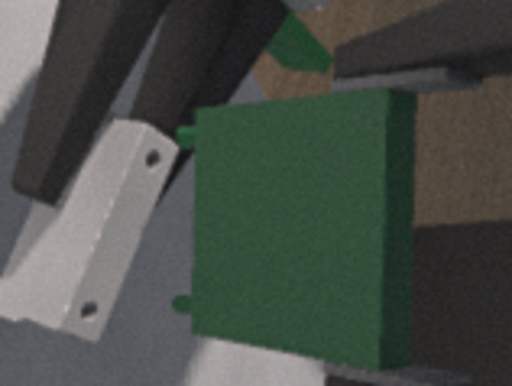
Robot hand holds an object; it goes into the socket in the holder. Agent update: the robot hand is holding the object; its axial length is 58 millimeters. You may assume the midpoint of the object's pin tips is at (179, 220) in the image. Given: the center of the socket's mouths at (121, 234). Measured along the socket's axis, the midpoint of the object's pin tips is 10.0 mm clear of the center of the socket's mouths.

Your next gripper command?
Swing the object's back end 7° toward the bottom of the picture and 9° to the far side, pivoting on its leading end. Turn it 22° clockwise, as seen from its back end. Move the object 6 mm toward the bottom of the picture and 6 mm to the near side. Then push it straight in.
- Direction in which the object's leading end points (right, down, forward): [-0.70, -0.03, 0.72]
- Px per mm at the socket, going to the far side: 3.5
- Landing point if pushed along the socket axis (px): (147, 213)
